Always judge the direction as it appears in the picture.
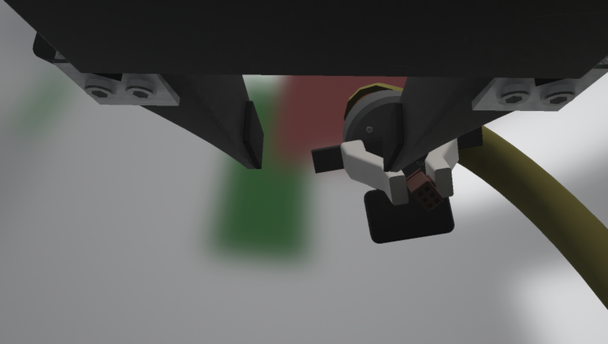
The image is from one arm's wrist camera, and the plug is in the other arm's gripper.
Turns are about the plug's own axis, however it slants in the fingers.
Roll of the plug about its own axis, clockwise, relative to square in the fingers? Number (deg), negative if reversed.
-30
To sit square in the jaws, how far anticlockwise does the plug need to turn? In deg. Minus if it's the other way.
-30
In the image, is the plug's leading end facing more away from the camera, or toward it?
toward
